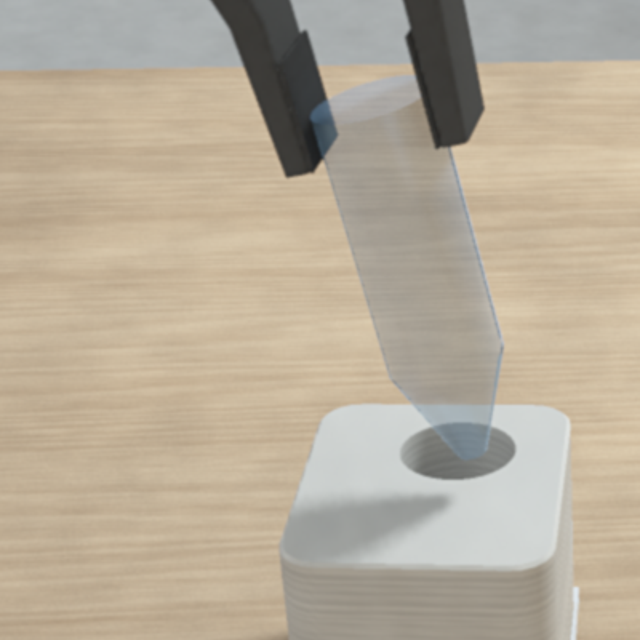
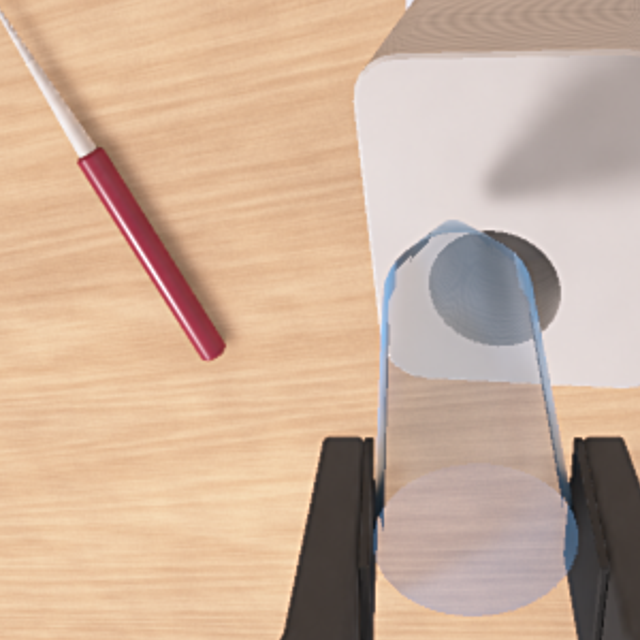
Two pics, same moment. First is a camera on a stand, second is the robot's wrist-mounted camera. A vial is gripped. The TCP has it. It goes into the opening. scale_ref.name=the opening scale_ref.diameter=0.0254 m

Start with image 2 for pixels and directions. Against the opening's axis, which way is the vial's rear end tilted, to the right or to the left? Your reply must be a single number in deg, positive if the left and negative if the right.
-12
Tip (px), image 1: [472, 452]
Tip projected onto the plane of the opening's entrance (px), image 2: [461, 212]
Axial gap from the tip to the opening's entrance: 8.9 mm
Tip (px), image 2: [452, 234]
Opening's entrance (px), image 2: [494, 290]
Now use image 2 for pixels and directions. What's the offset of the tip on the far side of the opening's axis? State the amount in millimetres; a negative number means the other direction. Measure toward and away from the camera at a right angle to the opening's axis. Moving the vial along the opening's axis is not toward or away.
-13.7
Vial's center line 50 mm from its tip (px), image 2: [465, 404]
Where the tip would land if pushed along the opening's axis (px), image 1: [474, 489]
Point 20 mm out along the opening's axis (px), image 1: [453, 368]
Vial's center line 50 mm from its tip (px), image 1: [409, 231]
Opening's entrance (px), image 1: [457, 450]
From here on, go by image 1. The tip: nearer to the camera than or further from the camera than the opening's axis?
Nearer
